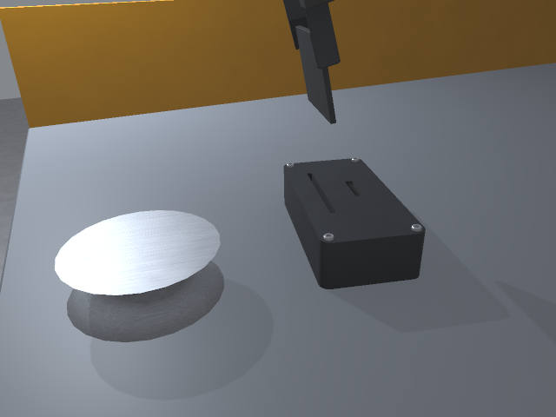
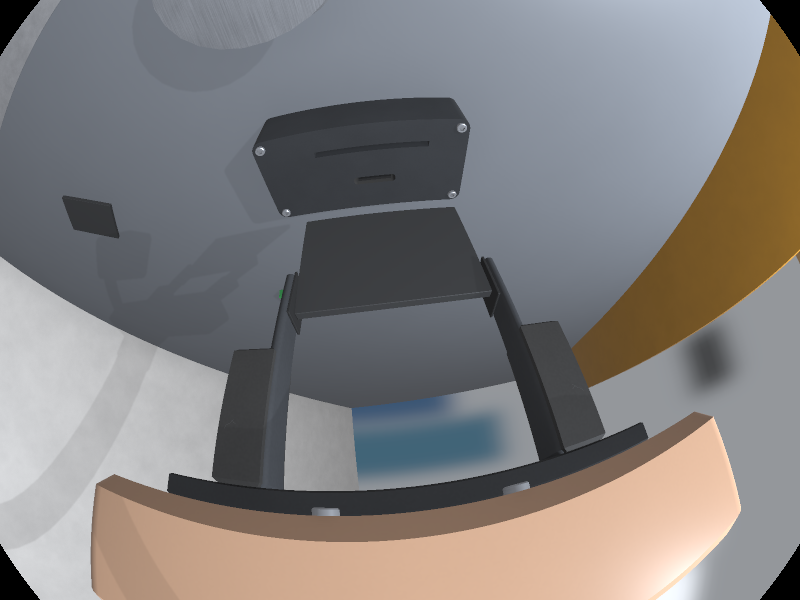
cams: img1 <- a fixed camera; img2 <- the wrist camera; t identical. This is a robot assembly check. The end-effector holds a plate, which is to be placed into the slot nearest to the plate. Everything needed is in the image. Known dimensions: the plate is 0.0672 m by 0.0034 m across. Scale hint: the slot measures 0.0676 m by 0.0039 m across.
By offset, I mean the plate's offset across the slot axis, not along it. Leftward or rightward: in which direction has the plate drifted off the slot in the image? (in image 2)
Rightward
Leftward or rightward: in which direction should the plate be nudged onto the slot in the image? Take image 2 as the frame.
Leftward
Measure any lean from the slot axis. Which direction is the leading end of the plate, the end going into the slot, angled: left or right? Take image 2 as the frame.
left
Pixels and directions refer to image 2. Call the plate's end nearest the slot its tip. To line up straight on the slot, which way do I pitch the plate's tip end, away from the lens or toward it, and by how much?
Toward the lens, 10°
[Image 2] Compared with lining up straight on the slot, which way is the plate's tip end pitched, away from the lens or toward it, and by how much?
Away from the lens, 10°
